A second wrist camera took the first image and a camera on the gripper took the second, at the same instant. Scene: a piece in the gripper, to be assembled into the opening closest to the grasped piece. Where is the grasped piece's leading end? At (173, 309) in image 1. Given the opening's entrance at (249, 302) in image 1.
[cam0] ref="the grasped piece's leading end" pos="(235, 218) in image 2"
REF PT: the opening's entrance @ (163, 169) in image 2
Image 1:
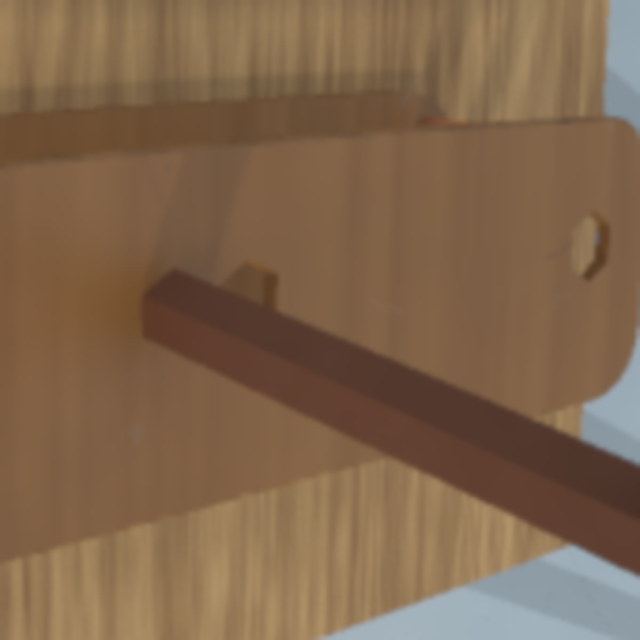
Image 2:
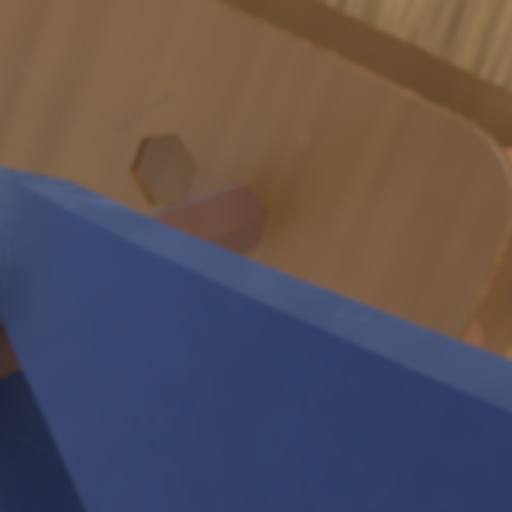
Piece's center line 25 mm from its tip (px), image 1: (362, 394)
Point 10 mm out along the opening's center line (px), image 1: (332, 321)
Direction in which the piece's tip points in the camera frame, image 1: [-0.60, -0.31, 0.74]
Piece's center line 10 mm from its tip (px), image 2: (208, 230)
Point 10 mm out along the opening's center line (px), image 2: (117, 177)
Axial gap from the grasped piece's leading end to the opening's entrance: 0.7 mm
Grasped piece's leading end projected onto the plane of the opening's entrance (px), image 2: (238, 217)
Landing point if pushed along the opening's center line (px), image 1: (167, 308)
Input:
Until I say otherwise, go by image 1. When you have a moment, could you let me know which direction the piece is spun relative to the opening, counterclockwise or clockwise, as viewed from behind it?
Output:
Counterclockwise
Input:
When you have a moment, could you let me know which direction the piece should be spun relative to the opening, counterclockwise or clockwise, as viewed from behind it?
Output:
Clockwise
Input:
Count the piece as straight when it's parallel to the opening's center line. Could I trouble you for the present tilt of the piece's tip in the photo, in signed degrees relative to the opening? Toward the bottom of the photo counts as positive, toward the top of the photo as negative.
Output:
-6.3°
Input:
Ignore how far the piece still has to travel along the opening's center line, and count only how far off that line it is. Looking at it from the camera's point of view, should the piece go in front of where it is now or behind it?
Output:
behind
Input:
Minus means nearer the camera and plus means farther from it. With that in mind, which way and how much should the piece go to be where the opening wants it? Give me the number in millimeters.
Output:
+9.4 mm
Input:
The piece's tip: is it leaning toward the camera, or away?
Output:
away
